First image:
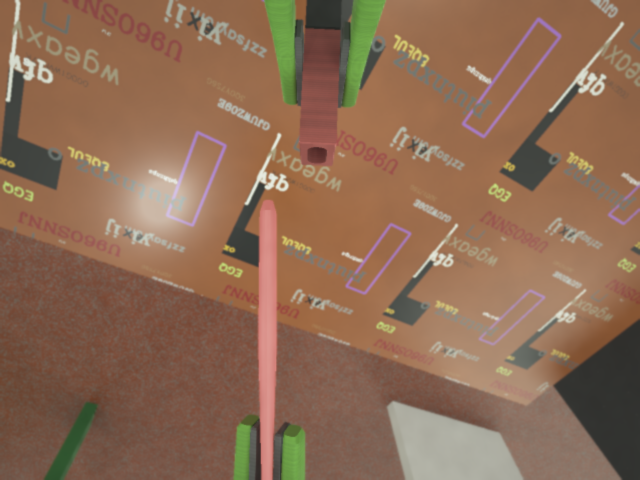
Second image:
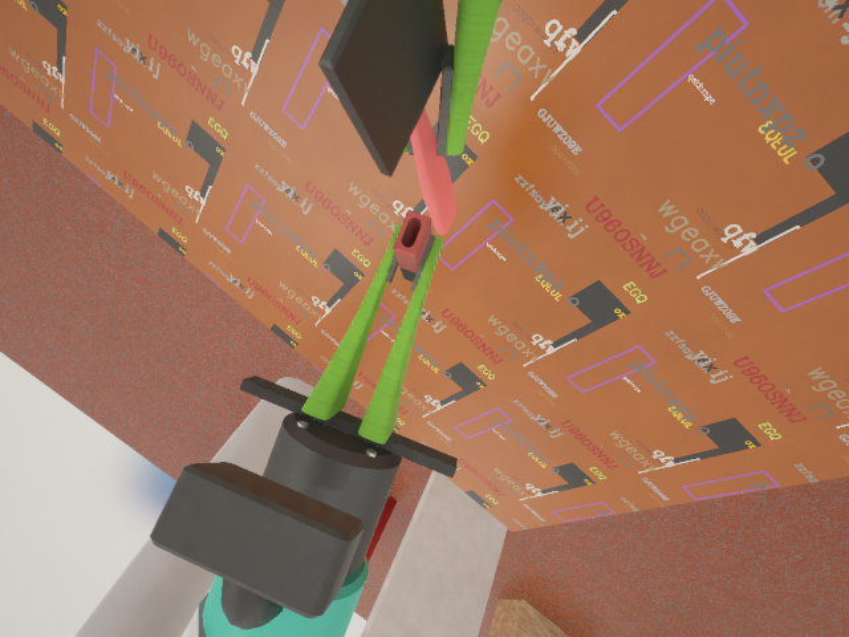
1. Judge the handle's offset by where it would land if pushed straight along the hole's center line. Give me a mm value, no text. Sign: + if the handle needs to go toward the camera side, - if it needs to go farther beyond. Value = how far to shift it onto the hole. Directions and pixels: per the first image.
5.6
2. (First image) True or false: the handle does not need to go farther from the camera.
True
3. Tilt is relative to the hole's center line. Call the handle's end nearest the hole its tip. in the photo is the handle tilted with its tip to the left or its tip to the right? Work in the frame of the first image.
left
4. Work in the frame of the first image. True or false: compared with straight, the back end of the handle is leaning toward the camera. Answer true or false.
true
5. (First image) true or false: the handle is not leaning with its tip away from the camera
false
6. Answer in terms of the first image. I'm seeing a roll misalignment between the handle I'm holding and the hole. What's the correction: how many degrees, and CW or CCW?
4° CCW
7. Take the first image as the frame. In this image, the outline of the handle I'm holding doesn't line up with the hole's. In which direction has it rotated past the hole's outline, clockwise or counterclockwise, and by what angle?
Clockwise, 4°.
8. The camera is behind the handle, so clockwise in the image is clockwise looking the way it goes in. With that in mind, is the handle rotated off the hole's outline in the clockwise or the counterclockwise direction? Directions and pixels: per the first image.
It's rotated off in the clockwise direction.
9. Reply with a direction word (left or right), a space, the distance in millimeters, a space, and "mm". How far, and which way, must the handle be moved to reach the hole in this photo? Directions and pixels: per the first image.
right 14.3 mm
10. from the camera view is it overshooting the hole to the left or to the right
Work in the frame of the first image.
to the left
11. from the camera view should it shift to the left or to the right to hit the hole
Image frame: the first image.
to the right
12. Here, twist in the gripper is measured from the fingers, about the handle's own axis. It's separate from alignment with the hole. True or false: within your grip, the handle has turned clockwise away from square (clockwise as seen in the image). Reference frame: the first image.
True
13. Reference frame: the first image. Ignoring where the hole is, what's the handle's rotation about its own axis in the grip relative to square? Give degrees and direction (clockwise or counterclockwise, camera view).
23° clockwise
